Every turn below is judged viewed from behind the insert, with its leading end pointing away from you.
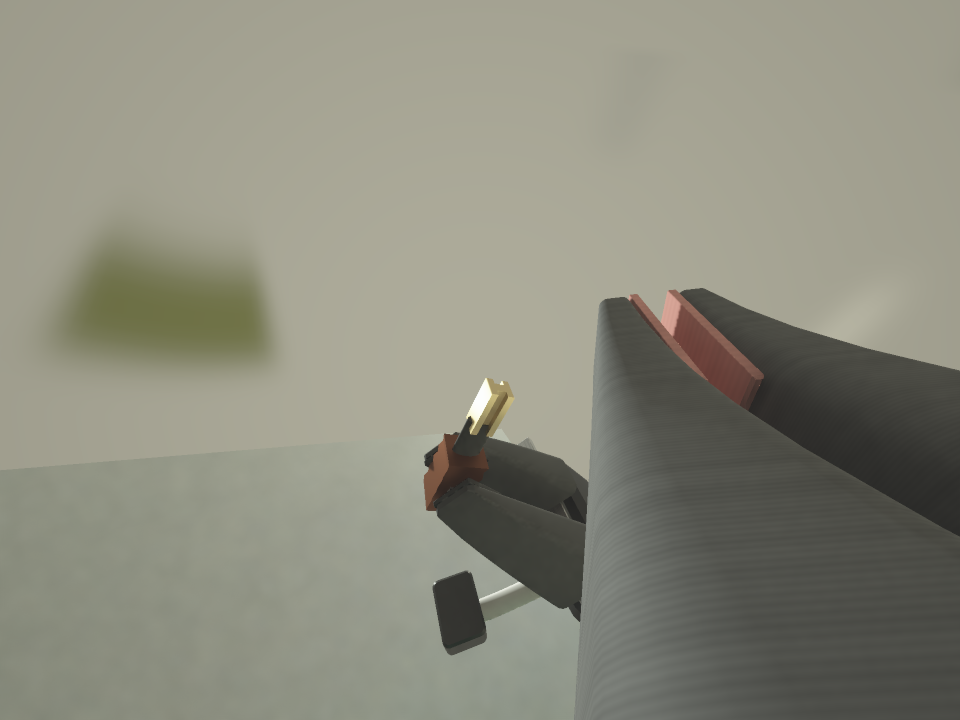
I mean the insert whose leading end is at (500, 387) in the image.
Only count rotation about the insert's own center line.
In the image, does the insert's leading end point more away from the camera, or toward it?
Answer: Toward
